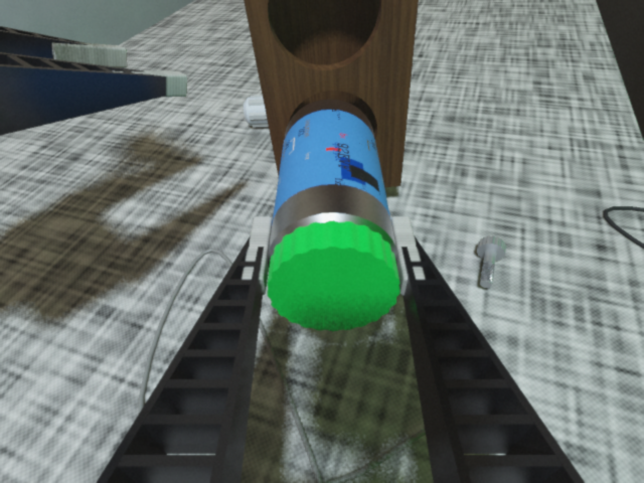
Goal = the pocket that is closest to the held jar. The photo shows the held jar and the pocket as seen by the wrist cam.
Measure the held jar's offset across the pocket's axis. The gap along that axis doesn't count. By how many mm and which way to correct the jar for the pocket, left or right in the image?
2.0 mm right
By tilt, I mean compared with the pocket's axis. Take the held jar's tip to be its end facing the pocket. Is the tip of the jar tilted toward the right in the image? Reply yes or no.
yes
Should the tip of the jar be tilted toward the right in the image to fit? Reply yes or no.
no
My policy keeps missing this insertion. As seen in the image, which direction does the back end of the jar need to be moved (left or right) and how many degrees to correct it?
Right, 2 degrees
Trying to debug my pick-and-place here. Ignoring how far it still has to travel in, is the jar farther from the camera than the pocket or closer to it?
Closer
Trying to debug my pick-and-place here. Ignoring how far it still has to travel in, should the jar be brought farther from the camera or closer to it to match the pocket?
Farther
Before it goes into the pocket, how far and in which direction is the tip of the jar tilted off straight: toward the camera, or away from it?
3° away from the camera
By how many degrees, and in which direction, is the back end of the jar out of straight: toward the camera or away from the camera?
3°, toward the camera
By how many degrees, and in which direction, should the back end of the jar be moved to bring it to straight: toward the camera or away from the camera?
3°, away from the camera
